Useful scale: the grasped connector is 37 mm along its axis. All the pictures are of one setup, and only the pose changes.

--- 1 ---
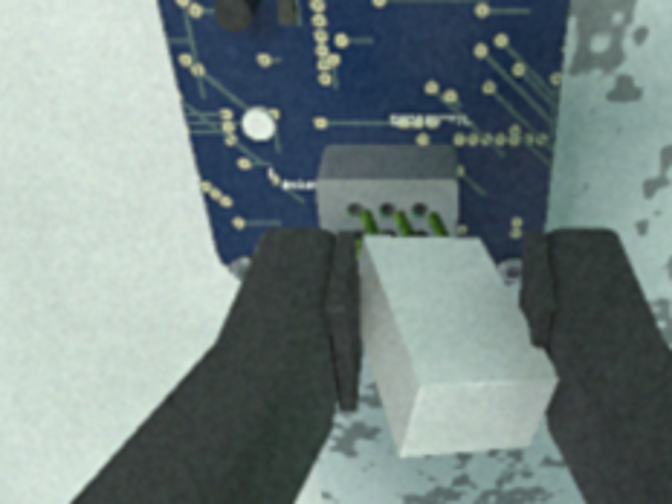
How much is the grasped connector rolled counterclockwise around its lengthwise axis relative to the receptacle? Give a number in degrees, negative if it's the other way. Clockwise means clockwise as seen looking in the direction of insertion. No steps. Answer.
-13

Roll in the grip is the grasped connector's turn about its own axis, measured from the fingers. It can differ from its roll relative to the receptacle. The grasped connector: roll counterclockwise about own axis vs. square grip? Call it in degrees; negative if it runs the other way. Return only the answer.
-13

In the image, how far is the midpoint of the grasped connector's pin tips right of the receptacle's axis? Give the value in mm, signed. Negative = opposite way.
+1.3

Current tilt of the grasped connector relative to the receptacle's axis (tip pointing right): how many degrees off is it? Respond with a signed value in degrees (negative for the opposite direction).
-17

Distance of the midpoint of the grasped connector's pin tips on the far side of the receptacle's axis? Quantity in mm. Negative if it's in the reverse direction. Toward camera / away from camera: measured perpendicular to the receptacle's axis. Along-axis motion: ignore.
-4.9
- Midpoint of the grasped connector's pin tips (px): (396, 230)
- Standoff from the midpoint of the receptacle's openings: 8.6 mm

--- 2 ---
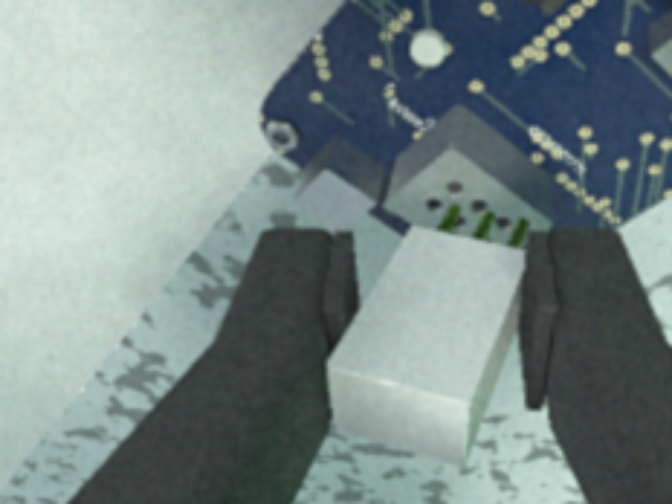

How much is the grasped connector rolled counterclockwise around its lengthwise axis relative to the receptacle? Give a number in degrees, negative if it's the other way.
+41

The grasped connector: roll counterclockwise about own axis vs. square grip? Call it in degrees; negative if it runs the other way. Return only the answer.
-2

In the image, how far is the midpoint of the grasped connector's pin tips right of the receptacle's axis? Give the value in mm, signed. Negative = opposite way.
+3.2

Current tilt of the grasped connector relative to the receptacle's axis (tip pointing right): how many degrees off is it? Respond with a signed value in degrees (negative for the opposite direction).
+12

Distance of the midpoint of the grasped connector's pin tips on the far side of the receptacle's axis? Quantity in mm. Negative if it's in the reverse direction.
-4.9
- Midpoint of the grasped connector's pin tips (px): (487, 230)
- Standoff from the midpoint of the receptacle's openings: 7.7 mm
